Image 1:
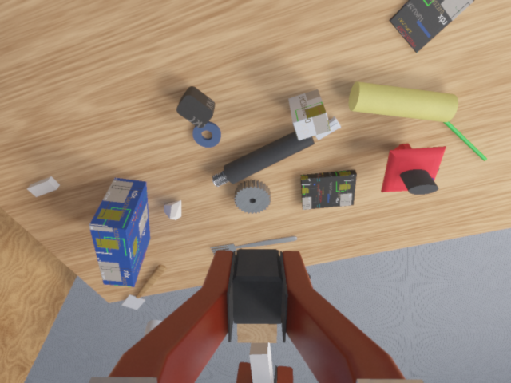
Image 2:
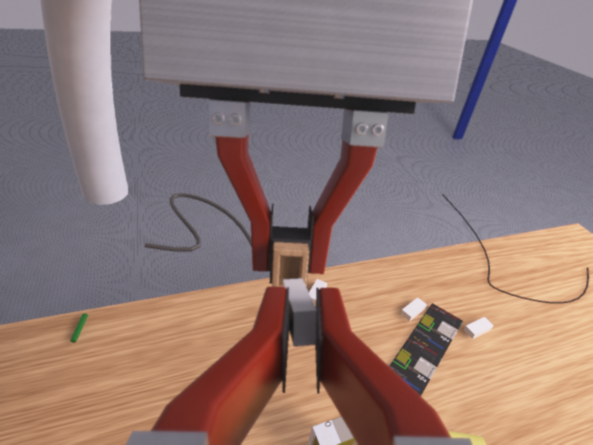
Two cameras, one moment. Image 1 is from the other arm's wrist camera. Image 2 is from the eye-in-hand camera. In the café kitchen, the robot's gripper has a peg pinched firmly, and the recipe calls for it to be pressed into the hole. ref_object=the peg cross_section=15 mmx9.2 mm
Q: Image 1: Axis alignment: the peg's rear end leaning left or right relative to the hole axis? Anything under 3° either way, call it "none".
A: Right
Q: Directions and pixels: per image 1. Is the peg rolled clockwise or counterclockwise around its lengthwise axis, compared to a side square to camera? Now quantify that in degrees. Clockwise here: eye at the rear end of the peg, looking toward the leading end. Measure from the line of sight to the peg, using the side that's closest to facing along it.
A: 8° counterclockwise
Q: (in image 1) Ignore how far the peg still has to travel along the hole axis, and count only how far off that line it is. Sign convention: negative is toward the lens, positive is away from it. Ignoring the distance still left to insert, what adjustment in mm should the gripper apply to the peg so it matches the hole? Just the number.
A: -4.1
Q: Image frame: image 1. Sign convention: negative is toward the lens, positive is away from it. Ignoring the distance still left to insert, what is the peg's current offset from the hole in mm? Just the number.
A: 4.1
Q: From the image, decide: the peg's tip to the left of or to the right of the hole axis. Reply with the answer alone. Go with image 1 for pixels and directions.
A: Right
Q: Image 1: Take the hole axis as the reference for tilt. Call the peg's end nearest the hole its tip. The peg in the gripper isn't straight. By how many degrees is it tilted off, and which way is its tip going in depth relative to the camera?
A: 5°, tip away from the camera
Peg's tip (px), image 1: (259, 344)
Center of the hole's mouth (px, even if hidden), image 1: (257, 325)
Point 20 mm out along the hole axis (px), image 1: (256, 356)
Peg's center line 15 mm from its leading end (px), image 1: (262, 368)
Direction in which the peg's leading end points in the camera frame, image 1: [-0.10, -0.96, -0.25]
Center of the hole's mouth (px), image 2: (289, 271)
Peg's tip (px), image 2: (292, 293)
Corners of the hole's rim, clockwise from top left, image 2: (280, 256), (301, 257), (299, 286), (278, 286)
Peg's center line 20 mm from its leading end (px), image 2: (299, 312)
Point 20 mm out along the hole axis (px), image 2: (290, 289)
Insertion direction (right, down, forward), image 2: [-0.05, -0.31, 0.95]
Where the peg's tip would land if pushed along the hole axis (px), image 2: (291, 279)
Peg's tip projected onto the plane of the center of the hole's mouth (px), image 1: (259, 319)
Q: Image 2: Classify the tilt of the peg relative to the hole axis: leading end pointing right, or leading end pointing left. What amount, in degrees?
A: 7° left
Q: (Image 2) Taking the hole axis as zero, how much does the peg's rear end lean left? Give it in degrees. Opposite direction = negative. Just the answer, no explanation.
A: -7
